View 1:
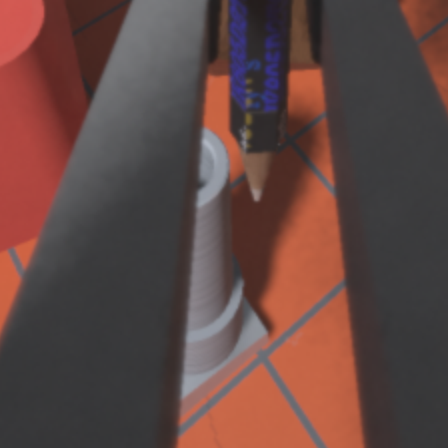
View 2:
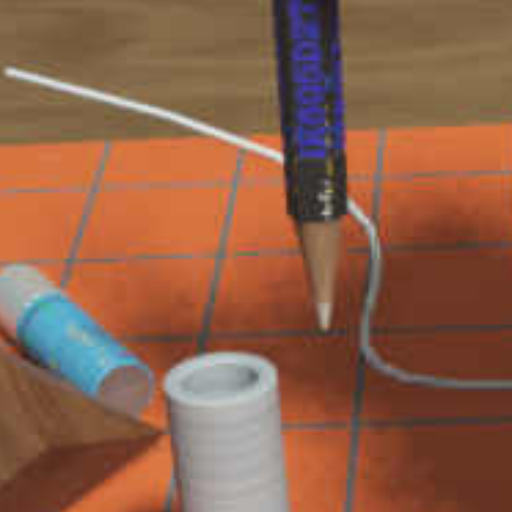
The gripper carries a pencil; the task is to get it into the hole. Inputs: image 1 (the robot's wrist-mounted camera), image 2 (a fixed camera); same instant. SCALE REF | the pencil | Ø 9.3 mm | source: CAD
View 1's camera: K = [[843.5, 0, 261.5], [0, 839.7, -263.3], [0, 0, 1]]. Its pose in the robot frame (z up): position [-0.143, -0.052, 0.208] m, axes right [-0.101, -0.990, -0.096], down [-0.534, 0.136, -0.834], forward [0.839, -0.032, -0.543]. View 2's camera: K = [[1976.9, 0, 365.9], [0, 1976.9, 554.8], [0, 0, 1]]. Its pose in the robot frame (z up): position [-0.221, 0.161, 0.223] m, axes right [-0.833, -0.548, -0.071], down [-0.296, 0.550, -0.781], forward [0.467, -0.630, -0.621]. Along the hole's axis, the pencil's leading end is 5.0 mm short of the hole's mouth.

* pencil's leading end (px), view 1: [257, 198]
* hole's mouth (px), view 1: [182, 163]
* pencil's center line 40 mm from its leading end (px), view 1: [259, 39]
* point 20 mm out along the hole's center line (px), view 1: [177, 91]
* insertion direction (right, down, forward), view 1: [0.00, 0.87, 0.49]
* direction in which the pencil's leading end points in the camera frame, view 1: [-0.01, 0.87, 0.50]
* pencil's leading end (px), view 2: [324, 328]
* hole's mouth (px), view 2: [219, 376]
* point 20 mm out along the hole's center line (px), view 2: [205, 254]
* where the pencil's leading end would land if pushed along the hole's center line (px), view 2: [327, 357]
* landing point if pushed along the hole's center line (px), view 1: [257, 215]
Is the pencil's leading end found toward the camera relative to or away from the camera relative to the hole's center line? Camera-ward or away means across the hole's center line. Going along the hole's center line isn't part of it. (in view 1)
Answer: toward
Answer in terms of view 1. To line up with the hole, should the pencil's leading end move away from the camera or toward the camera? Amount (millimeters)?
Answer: away, 10.9 mm
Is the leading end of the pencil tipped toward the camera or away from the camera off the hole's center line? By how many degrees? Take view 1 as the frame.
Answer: away, 1°
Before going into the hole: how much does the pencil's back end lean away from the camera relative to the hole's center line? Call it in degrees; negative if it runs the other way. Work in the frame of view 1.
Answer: -1
